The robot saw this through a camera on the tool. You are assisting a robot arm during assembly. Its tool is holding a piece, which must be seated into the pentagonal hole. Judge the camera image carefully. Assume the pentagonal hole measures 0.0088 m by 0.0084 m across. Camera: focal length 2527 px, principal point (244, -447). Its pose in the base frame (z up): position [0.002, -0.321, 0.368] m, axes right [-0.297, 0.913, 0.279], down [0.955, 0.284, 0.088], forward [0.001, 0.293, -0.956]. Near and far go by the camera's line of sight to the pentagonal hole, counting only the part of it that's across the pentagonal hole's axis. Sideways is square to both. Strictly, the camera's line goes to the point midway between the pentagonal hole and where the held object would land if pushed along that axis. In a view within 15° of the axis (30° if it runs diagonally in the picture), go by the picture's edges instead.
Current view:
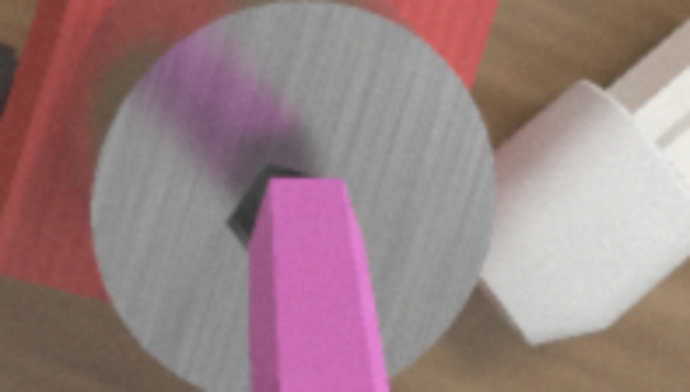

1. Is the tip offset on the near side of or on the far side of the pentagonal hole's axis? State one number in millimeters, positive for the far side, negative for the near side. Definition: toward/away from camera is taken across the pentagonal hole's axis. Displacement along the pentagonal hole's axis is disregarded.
-1.2
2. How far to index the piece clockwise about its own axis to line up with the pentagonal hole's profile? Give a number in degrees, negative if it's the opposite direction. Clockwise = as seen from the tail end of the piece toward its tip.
17
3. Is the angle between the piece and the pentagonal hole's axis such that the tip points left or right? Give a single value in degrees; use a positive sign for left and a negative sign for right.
-6
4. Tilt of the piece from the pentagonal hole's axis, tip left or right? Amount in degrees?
6° right
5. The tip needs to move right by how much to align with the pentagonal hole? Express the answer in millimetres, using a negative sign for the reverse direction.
-1.1
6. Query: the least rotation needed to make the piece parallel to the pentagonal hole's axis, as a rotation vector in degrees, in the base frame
[-9, 0, 0]
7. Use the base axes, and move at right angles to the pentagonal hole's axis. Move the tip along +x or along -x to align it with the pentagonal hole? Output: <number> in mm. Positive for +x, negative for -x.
1.6
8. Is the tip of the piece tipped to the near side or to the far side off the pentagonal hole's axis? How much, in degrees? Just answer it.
7° to the far side
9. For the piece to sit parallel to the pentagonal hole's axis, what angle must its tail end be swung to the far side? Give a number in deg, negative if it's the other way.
7
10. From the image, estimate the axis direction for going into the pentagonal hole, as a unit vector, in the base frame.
[0.00, 0.13, -0.99]
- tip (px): (306, 226)
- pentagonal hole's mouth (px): (285, 219)
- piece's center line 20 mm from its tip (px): (313, 308)
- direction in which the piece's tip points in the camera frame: [0.00, 0.00, 1.00]
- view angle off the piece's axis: 15°
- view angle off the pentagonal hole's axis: 20°
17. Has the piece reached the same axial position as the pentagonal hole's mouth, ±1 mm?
no
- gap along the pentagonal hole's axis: 6.8 mm
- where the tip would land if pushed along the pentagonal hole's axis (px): (290, 198)
